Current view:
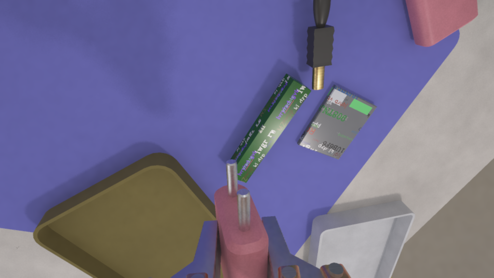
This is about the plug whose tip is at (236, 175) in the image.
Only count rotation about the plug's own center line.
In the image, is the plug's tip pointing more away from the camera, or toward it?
toward
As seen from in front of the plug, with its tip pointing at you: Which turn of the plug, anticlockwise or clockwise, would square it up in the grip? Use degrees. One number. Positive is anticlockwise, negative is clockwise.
-11
